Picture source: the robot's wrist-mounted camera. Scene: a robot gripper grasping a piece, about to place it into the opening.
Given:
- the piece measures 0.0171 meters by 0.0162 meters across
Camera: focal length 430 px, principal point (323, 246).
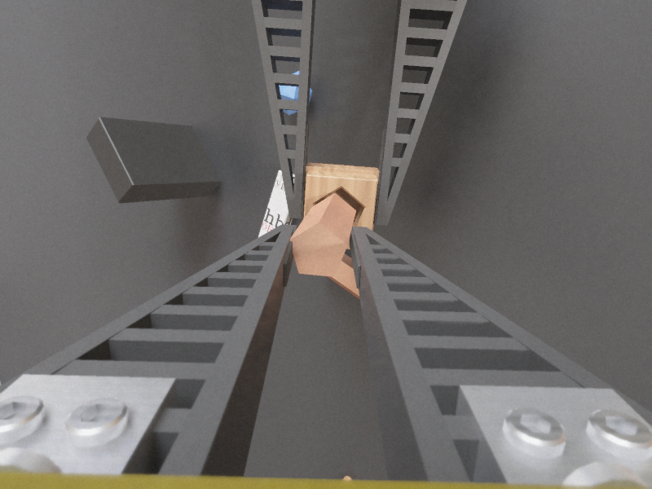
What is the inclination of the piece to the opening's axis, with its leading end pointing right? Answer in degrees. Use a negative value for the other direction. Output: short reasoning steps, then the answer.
Leading end at (333, 215)
30 mm back along its center line: (323, 238)
If it were straight, that would be at (331, 237)
The difference has a component of 7.6 px left
At about 3.13 px/mm, that's 7.6 / 3.13 = 2.4 mm
Its tail end leans asin(2.4 / 30) = 5° that way, so its leading end points right
Answer: 5

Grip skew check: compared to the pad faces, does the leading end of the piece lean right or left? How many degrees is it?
right, 7°

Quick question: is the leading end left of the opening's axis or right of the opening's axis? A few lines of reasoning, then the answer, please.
Leading end at (333, 215), opening at (338, 213)
Gap along the axis ≈ 4.0 mm
Pushed straight in, it lands at (333, 213)
Its miss has a component of 5.2 px left
Scale that way ≈ 2.54 px/mm
Offset = 5.2 / 2.54 = 2.0 mm
Answer: left

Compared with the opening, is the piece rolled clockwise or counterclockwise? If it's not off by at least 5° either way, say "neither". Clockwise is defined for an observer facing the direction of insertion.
neither
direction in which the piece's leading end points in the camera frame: [0.13, -0.31, 0.94]
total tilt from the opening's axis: 5°
